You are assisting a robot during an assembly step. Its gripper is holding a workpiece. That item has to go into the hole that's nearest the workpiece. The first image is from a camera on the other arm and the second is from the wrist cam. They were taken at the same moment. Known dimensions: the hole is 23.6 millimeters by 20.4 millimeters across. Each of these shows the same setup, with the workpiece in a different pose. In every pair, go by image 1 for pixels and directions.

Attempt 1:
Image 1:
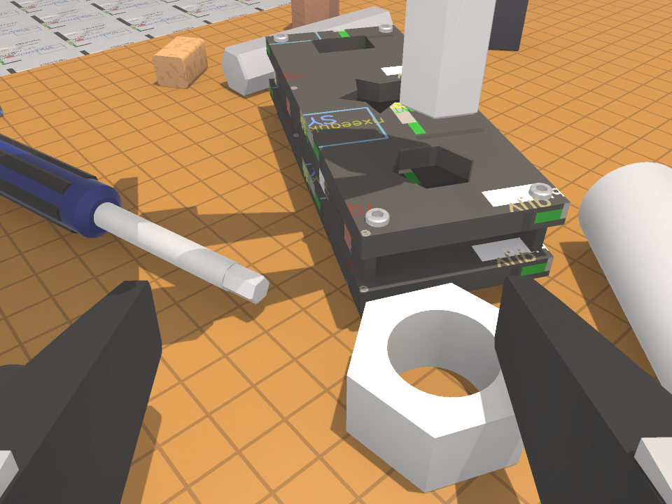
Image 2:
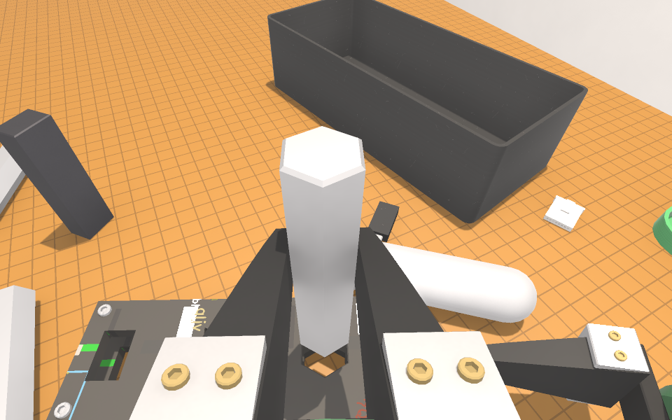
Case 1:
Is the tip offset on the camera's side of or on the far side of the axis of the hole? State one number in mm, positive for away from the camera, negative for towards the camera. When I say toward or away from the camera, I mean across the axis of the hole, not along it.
0.0

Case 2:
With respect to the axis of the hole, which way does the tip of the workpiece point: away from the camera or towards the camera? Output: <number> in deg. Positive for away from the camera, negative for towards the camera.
0

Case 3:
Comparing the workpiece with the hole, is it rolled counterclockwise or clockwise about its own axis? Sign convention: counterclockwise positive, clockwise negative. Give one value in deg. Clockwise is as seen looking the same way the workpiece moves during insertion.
0

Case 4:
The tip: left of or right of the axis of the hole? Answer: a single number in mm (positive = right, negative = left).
0.0
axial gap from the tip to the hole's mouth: 18.7 mm

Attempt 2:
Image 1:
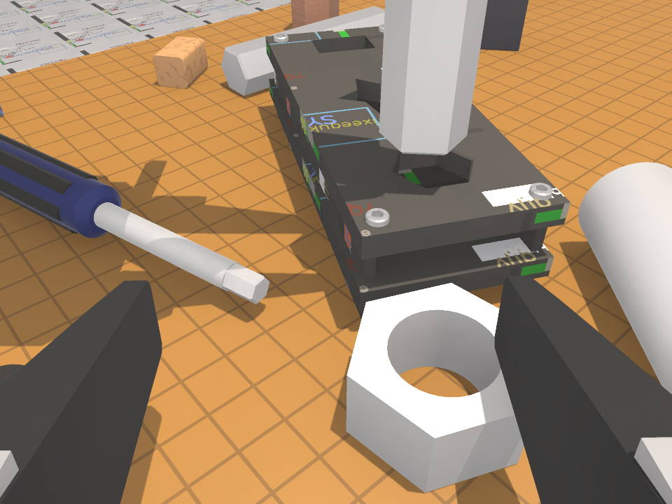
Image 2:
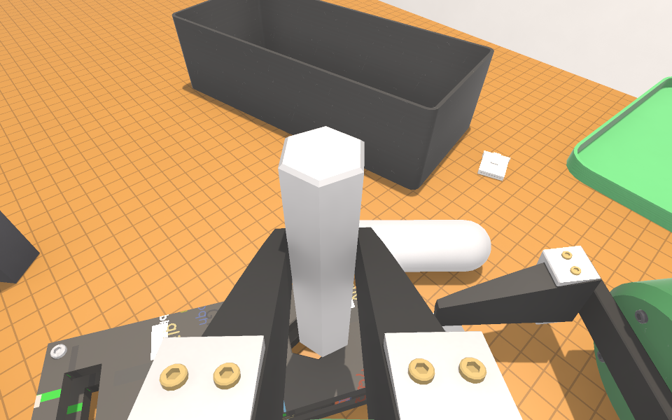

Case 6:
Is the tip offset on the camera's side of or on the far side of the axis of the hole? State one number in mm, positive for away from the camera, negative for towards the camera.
-6.4

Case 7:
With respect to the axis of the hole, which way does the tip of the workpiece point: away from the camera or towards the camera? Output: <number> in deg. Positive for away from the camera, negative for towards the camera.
0

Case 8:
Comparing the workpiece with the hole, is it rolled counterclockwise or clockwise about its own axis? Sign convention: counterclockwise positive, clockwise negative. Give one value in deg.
-20

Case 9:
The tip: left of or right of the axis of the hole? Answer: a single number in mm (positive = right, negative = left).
-3.6
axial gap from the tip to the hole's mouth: 11.6 mm

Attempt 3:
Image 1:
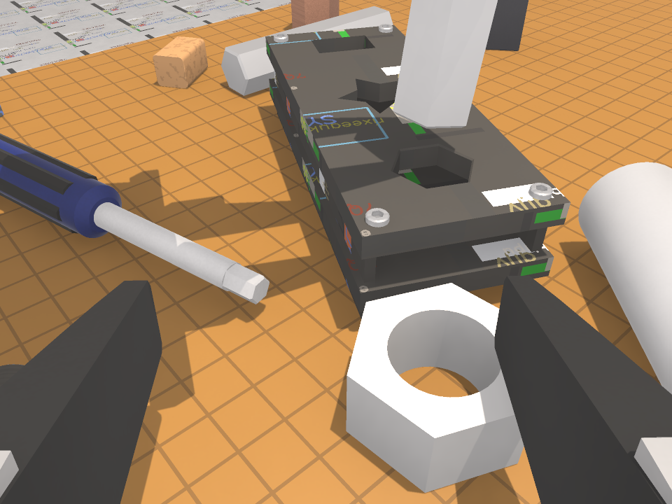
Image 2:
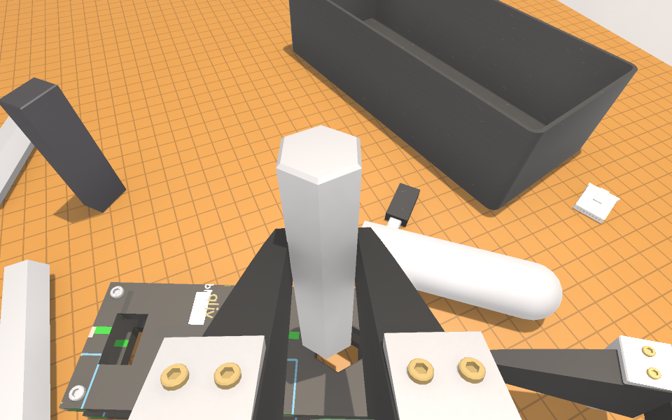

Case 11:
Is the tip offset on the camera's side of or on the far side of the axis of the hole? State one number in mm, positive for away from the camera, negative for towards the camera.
4.6

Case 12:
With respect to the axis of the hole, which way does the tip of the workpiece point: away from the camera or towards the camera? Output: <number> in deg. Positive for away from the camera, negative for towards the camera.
-4

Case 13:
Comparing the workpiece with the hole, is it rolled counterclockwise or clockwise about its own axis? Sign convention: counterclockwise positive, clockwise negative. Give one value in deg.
1

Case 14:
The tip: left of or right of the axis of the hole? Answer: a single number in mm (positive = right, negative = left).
-2.1
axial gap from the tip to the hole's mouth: 12.9 mm

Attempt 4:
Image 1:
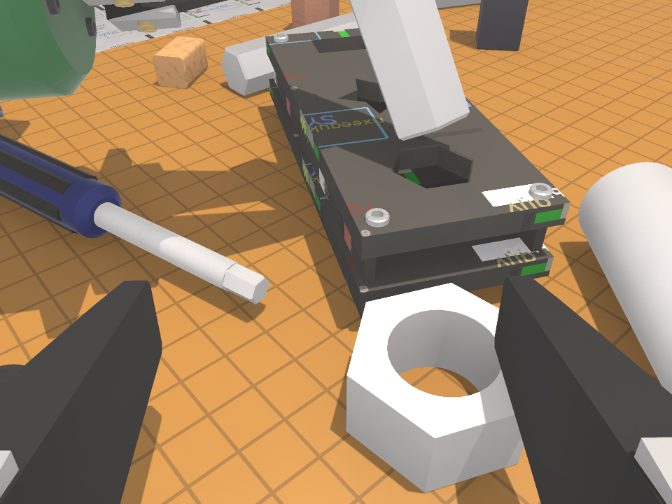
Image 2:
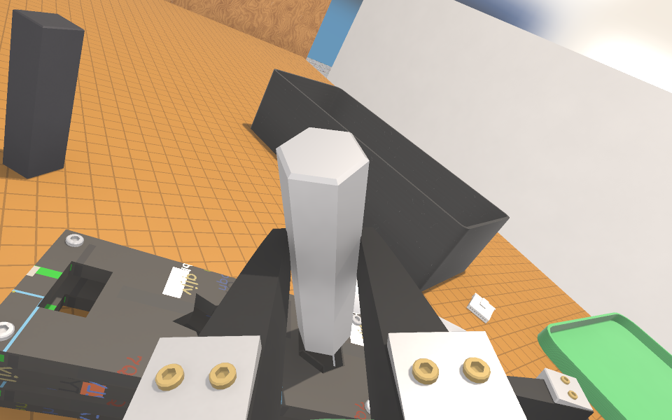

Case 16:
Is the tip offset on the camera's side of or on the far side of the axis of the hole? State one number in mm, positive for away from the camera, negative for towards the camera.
3.1

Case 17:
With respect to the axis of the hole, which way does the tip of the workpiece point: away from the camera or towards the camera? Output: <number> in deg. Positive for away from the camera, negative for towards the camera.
-19

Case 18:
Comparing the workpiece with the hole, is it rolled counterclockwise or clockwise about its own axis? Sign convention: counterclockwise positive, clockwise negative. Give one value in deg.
18

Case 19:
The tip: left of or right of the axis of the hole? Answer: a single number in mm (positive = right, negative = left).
-1.3
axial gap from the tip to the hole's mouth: 9.9 mm
